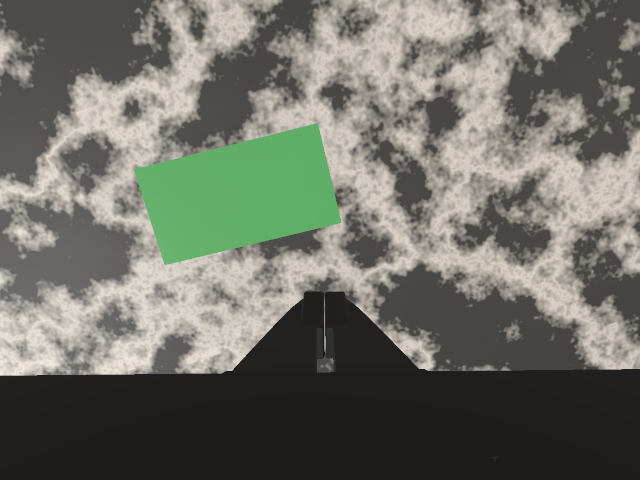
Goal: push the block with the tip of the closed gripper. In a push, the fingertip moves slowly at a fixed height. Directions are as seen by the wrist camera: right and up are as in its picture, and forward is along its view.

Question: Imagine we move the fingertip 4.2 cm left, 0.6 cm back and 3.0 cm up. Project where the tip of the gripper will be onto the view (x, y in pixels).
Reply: (195, 215)

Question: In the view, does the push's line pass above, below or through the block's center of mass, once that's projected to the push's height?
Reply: Below it

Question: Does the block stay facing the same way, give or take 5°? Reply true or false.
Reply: false

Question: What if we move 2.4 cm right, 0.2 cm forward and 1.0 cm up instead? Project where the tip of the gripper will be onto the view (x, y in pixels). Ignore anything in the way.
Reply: (395, 276)

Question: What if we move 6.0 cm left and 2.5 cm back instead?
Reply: (113, 317)

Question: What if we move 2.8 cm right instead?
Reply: (407, 304)

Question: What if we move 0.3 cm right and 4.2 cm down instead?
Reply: (332, 428)
